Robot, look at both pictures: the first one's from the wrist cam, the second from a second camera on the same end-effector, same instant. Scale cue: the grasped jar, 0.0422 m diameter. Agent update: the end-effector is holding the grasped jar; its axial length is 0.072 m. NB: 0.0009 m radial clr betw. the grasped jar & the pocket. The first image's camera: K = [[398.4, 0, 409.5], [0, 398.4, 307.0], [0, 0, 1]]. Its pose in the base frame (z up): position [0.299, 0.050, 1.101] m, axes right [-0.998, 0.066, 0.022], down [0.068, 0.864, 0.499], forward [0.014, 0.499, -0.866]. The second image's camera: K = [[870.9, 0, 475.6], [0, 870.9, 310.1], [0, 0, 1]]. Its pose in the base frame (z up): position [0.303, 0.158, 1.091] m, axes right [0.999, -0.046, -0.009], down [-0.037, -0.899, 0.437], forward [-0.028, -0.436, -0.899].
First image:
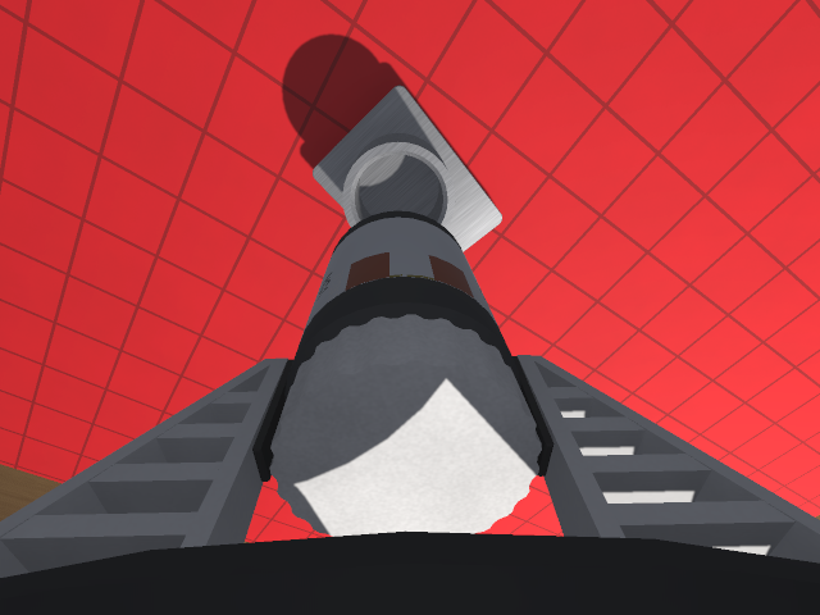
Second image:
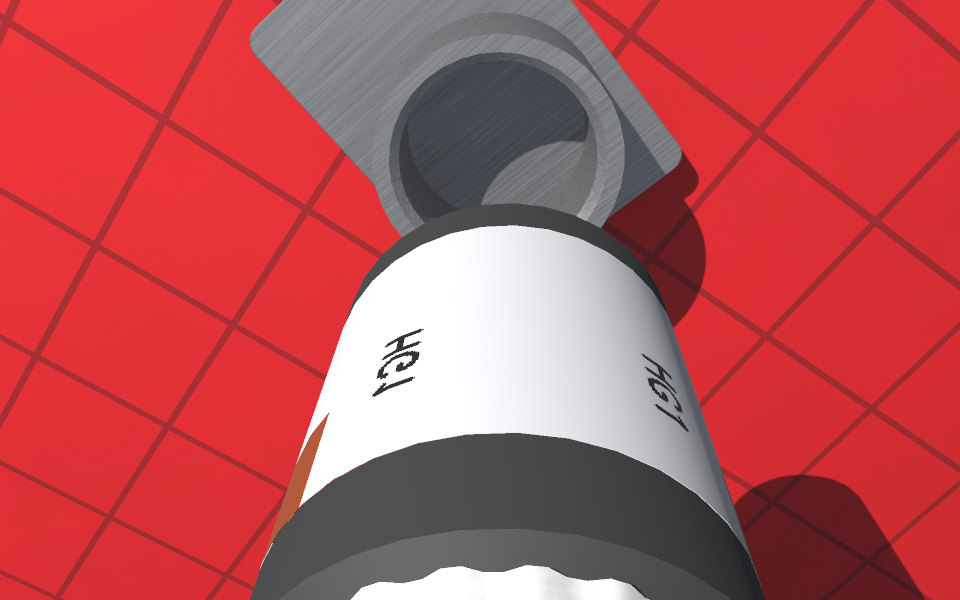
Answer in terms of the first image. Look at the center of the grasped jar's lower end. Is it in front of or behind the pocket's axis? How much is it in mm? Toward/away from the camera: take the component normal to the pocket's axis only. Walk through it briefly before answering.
The first image: leading end at [398, 277], pocket at [399, 202]
The second image: leading end at [507, 348], pocket at [498, 164]
Let g be the gap along the axis, d the offset away from the first image's camera, and s the offset to the right in the first image
s ≈ -0.1 mm
In the first image it looks 22.4 mm out along the axis: 0.26 g + 0.97 d = 22.4
In the second image it looks 24.0 mm out along the axis: 0.28 g - 0.95 d - 0.09 s = 24.0
Solving: g = 85.9 mm, d = 0.1 mm
Answer: behind, 0.1 mm
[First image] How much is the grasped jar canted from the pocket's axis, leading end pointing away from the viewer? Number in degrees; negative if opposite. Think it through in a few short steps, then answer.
If it were straight, the grasped jar would be seen about 26° from end-on
It's seen about 24° from end-on
Its tail end leans 26 - 24 = 2° toward the viewer, so its leading end points away from the viewer
Answer: 2
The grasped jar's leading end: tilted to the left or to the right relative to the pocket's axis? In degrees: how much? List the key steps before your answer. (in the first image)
Leading end at [398, 277]
50 mm back along its center line: [403, 378]
If it were straight, that would be at [397, 385]
The difference has a component of 5.8 px to the right
At about 5.02 px/mm, that's 5.8 / 5.02 = 1.2 mm
Its tail end leans asin(1.2 / 50) = 1° that way, so its leading end points to the left
Answer: left, 1°
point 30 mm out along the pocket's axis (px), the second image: [500, 209]
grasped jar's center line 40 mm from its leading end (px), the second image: [506, 569]
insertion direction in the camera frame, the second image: [0.01, -0.44, 0.90]
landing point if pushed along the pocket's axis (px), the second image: [498, 164]
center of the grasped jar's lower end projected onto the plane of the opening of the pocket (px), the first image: [398, 202]
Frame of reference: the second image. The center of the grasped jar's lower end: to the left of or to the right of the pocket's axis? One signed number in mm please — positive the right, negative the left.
0.1
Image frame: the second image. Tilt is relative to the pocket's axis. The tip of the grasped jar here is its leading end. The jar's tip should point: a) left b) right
a
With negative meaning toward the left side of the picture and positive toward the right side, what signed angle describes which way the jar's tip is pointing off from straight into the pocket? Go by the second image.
+2°
